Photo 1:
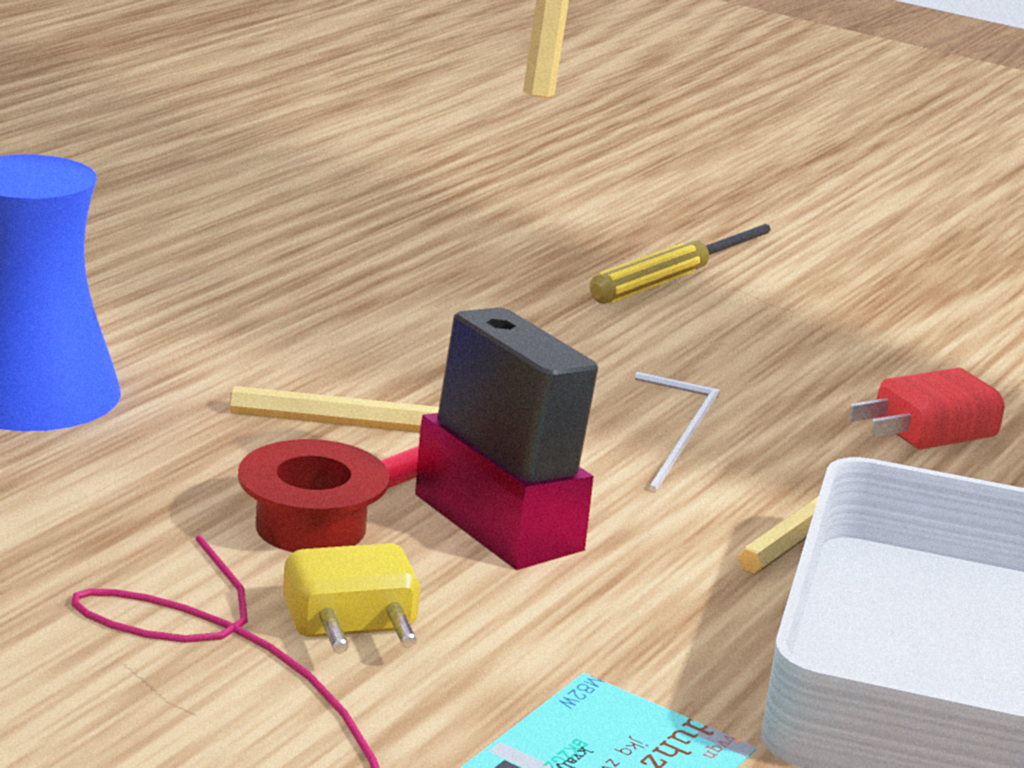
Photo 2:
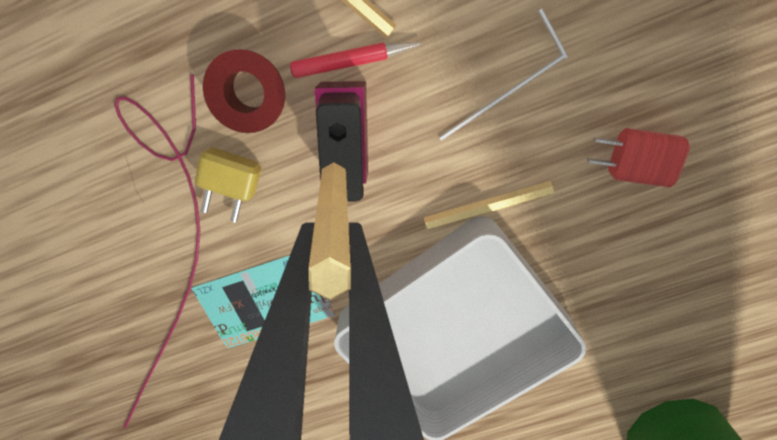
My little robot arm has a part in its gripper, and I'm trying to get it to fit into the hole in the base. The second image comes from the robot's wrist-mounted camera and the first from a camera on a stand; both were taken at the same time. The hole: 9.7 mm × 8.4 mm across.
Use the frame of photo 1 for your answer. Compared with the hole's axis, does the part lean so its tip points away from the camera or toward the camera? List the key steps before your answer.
If it were straight, the part would be seen about 77° from end-on
It's seen about 80° from end-on
Its rear end leans 80 - 77 = 3° away from the camera, so its tip points toward the camera
Final answer: Toward
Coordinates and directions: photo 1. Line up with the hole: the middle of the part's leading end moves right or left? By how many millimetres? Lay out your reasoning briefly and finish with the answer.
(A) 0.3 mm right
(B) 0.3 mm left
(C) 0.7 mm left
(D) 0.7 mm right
Tip at (538, 94), hole at (501, 324)
Gap along the axis ≈ 71.8 mm
Pushed straight in, it lands at (499, 322)
Its miss has a component of 2.2 px left
Scale that way ≈ 3.28 px/mm
Offset = 2.2 / 3.28 = 0.7 mm
Final answer: D
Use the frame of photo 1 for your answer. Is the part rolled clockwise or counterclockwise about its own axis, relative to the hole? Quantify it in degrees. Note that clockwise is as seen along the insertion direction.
Clockwise, 2°
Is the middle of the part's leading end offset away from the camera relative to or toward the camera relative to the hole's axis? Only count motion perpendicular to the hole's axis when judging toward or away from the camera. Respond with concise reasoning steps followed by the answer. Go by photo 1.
Photo 1: tip at (538, 94), hole at (501, 324)
Photo 2: tip at (333, 175), hole at (337, 132)
Let g be the gap along the axis, d the offset away from photo 1's camera, and s the offset to the right in photo 1
s ≈ -0.7 mm
In photo 1 it looks 67.9 mm out along the axis: 0.94 g + 0.33 d = 67.9
In photo 2 it looks 14.8 mm out along the axis: 0.22 g - 0.82 d + 0.53 s = 14.8
Solving: g = 72.0 mm, d = 0.8 mm
Final answer: Away
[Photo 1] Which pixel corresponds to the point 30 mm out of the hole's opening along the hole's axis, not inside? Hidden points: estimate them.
(517, 231)
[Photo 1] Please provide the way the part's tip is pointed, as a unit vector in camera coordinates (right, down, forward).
[-0.14, 0.94, 0.31]
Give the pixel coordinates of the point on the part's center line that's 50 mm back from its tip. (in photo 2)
(331, 224)
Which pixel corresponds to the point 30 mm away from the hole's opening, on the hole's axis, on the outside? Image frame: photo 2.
(336, 148)
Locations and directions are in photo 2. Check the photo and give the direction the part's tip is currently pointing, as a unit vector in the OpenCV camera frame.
[-0.09, -0.33, 0.94]
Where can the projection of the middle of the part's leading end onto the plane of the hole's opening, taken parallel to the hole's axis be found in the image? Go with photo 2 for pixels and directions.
(337, 130)
